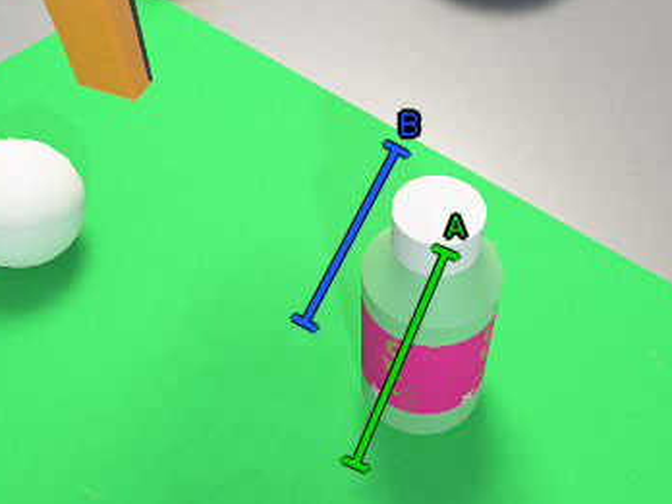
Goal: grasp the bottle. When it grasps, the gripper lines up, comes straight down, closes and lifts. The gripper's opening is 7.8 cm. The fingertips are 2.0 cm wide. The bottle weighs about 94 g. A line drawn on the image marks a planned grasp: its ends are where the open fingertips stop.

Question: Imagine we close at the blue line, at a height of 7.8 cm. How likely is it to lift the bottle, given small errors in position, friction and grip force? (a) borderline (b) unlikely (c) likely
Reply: b
